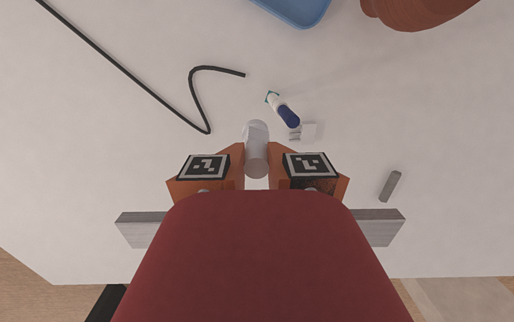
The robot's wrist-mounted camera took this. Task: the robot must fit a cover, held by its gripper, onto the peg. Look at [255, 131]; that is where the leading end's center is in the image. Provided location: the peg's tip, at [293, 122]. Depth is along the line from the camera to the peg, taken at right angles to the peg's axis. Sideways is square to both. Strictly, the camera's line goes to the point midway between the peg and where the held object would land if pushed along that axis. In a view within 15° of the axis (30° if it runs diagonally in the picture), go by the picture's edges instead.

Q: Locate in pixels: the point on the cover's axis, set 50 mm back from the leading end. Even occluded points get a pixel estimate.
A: [256, 165]

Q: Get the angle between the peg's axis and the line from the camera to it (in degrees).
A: 21°

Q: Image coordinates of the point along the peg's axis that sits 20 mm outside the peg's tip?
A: [300, 129]

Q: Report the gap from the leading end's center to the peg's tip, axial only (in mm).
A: 2.7 mm

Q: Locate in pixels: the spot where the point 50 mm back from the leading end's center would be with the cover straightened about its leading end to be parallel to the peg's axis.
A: [259, 158]

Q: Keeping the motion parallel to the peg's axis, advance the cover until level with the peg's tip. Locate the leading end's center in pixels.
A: [255, 130]

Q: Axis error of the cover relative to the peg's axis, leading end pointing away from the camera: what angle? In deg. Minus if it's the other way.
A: -4

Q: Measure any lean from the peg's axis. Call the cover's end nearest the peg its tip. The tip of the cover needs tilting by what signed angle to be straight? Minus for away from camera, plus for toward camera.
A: -4°

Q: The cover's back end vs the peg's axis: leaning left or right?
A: Left

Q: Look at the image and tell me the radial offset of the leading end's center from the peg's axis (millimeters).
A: 32.9 mm
